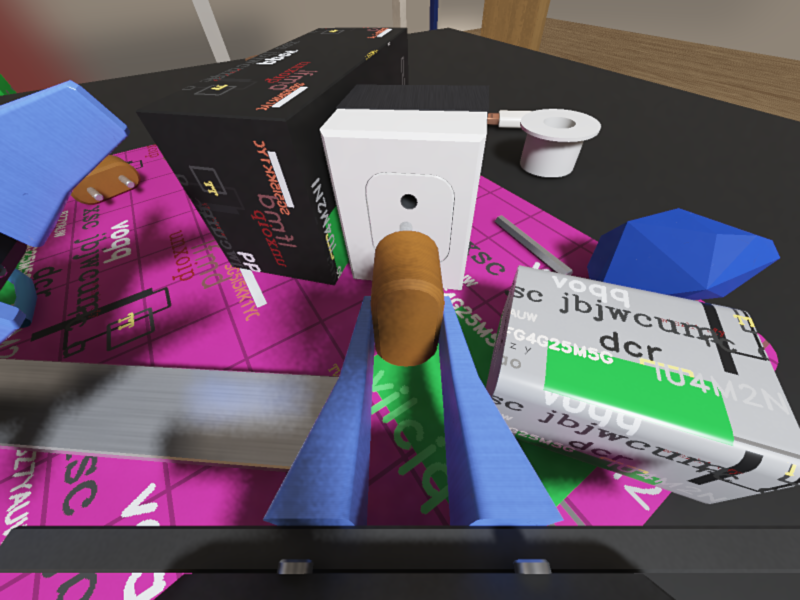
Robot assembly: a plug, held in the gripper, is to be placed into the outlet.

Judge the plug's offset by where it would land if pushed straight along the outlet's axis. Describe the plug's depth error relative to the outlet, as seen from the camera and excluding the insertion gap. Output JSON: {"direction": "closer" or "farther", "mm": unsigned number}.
{"direction": "farther", "mm": 0.8}
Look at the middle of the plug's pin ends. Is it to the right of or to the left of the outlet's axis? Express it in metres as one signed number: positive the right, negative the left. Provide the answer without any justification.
0.0010
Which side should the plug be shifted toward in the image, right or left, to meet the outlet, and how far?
Left, 1.0 mm
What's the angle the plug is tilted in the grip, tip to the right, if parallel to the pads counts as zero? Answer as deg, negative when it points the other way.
0
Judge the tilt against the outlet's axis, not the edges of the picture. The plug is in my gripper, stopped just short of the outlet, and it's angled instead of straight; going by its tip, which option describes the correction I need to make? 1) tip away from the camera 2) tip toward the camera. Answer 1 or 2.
2
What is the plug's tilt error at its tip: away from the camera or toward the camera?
The tip is off by 3° away from the camera.
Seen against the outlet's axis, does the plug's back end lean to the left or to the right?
right
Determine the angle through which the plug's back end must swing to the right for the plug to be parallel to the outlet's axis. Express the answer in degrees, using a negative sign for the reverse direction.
-11
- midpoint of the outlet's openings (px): (409, 223)
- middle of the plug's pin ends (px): (405, 248)
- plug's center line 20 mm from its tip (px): (406, 288)
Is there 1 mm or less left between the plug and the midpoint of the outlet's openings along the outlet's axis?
no
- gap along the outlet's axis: 0.0131 m
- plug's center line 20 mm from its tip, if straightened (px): (394, 288)
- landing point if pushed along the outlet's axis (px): (411, 226)
